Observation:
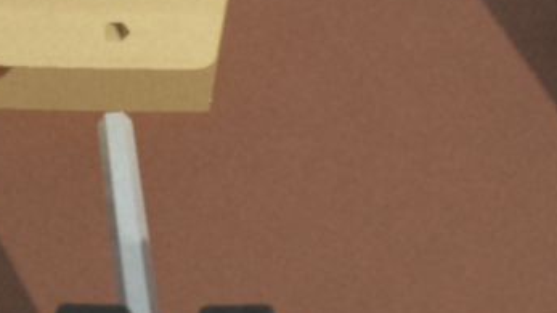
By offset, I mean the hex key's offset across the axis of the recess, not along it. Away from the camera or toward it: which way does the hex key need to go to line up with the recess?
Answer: toward
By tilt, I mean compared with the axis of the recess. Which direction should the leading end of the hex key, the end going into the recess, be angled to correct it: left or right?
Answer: right
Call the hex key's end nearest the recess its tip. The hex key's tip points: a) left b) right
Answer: a
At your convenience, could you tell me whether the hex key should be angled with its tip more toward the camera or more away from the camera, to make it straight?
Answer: Toward
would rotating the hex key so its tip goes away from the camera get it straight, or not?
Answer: no
